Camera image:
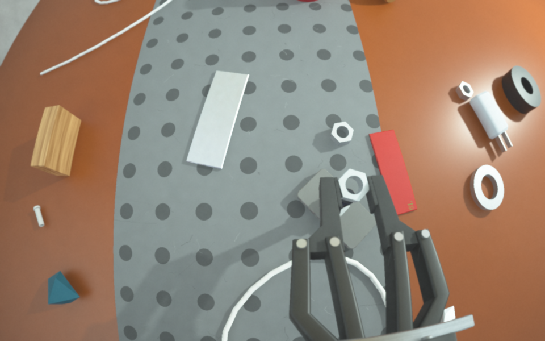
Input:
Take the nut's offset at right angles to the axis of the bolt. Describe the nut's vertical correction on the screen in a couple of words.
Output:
Move it down
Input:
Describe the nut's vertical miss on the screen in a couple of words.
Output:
Too far up
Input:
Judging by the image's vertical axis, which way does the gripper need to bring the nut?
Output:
Down
